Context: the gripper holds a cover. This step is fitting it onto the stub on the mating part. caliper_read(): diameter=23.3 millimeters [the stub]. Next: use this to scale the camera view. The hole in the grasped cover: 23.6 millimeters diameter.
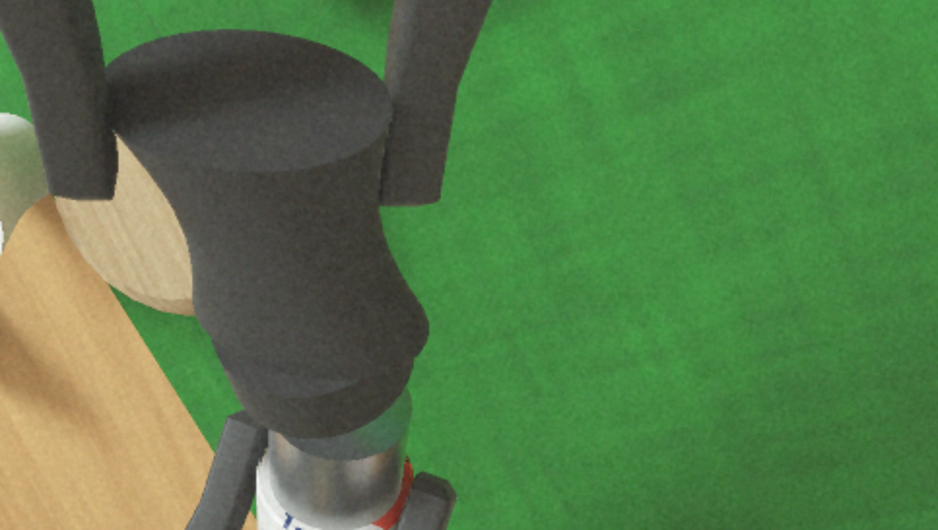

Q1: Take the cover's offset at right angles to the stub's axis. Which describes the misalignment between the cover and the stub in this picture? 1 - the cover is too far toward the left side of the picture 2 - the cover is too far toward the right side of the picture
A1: 1

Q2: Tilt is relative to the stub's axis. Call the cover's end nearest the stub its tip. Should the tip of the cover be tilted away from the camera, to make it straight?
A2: No

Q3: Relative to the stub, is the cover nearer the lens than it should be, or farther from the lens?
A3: Nearer

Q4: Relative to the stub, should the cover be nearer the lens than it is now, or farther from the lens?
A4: Farther

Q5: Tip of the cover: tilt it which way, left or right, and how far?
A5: 11° to the left
